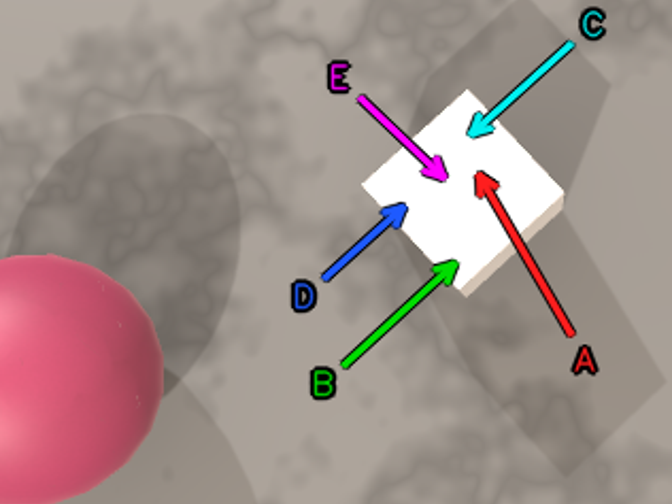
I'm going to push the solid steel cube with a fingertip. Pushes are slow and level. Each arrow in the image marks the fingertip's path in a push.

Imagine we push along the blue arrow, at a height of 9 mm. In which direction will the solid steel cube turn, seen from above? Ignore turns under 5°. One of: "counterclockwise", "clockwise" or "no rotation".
clockwise
